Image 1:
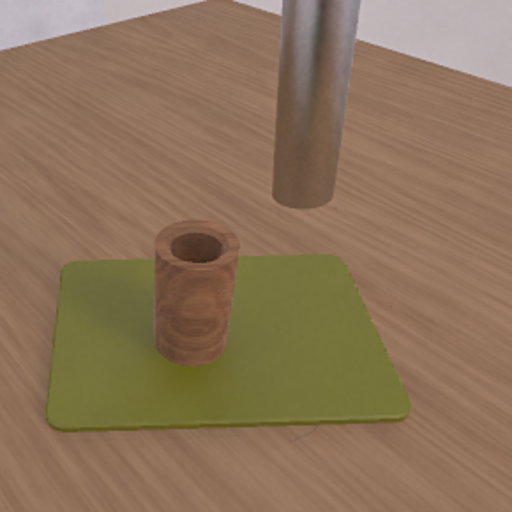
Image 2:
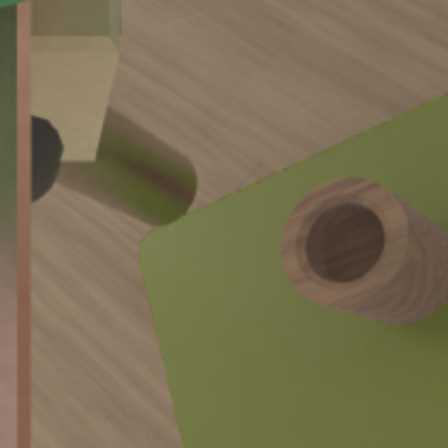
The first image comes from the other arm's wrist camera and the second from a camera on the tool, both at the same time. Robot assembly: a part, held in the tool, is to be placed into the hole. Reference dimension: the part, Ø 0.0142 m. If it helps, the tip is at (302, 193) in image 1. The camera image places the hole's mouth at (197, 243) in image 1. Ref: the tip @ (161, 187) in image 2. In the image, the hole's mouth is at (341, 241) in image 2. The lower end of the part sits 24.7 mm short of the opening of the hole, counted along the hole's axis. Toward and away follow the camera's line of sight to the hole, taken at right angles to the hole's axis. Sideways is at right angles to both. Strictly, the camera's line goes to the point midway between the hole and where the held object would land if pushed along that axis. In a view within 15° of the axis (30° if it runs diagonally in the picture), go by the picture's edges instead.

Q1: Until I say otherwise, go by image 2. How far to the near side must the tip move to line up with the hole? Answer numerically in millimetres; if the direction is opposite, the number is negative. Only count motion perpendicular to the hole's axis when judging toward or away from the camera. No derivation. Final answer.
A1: 26
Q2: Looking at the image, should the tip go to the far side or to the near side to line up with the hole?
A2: Near side
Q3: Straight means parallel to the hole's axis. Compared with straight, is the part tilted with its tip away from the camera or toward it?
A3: It's tilted with its tip away from the camera.
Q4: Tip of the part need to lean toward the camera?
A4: Yes
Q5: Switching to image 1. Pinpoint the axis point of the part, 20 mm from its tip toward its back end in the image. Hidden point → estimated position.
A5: (310, 108)
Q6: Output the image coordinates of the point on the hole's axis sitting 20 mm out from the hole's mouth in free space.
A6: (201, 180)
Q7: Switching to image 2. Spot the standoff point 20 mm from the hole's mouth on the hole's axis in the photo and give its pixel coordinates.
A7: (301, 223)
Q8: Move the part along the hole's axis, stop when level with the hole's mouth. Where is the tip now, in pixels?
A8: (221, 212)
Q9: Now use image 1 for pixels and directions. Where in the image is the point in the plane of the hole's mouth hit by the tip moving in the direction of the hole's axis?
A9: (284, 275)
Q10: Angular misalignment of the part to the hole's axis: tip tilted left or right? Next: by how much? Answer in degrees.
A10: 6.0° right
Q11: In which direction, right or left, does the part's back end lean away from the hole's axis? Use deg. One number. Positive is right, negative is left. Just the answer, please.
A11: -6.0
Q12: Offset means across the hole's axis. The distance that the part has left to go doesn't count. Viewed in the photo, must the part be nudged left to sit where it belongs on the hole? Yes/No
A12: Yes
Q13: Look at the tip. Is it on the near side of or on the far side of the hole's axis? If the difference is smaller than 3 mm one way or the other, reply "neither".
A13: Near side
